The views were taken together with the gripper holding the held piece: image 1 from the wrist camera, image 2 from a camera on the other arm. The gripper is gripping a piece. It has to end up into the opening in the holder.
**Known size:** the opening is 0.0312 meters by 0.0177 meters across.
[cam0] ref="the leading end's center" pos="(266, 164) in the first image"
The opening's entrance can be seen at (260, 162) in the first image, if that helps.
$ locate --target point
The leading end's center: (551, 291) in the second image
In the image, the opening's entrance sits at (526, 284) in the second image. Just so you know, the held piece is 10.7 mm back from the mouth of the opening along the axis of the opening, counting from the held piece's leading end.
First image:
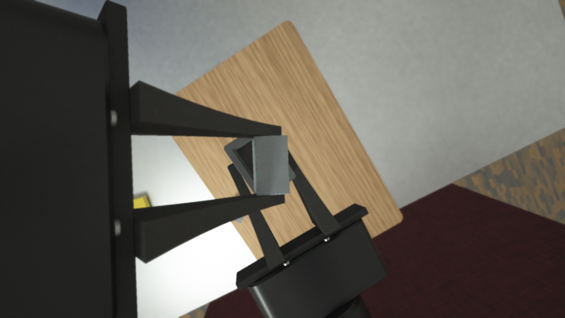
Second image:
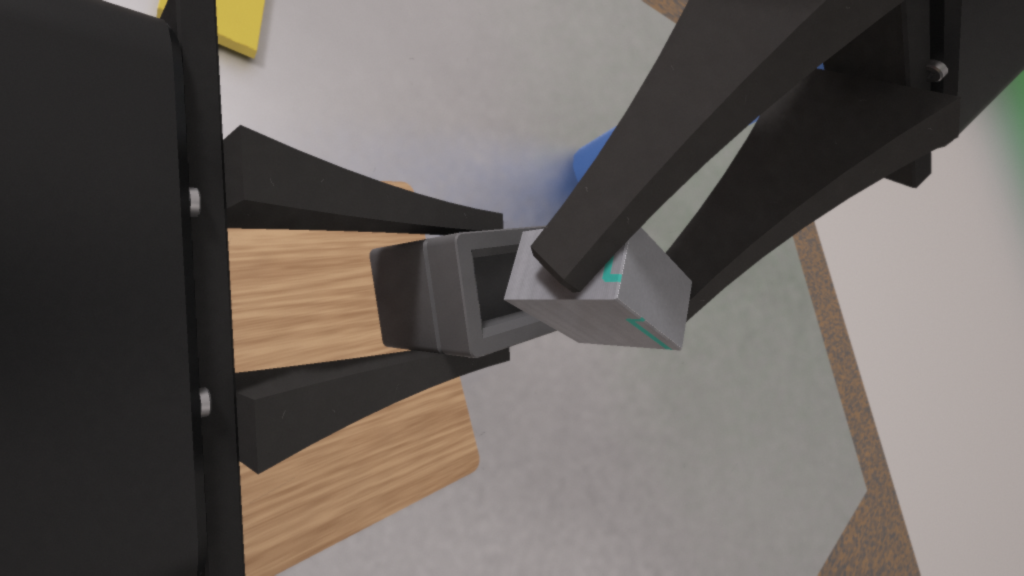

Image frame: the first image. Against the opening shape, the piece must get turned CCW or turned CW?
CCW

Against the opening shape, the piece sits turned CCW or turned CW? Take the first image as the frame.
CW

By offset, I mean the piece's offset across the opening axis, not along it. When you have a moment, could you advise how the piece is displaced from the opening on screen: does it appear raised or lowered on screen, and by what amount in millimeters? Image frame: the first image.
Lowered, 1.2 mm

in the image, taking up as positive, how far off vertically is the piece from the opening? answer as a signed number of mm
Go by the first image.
-1.2 mm

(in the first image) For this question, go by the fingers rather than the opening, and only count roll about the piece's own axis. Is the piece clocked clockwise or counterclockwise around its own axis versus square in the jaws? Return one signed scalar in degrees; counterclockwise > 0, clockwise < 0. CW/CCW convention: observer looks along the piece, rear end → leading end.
0

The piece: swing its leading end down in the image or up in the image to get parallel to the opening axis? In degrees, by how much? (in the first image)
2° up

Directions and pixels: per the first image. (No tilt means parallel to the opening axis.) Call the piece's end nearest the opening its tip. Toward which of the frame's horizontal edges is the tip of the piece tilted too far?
Toward the bottom edge
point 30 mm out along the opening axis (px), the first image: (265, 164)
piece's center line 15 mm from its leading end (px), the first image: (269, 165)
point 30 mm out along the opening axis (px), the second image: (624, 279)
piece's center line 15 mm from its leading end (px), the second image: (603, 289)
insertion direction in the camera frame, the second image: [-0.70, 0.03, 0.71]
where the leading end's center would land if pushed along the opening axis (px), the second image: (520, 291)
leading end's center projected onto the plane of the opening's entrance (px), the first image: (265, 164)
